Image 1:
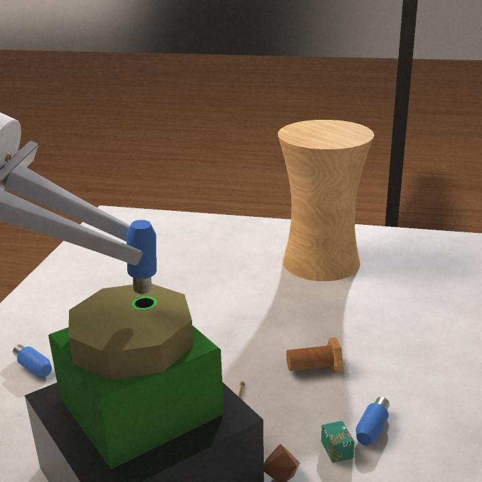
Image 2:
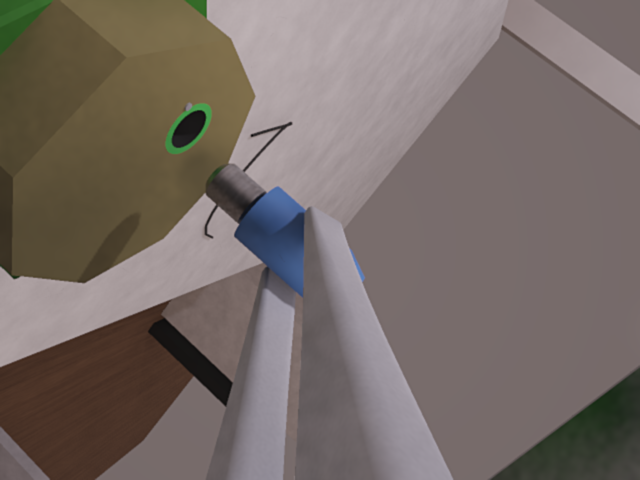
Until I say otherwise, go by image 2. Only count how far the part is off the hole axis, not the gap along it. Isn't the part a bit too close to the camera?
No

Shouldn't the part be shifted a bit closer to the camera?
Yes

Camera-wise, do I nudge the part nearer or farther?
nearer

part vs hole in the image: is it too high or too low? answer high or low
low

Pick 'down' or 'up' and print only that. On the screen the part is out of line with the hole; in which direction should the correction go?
up

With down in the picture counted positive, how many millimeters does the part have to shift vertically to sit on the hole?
-4.4 mm

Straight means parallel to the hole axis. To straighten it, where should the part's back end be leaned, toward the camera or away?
It should be leaned toward the camera.
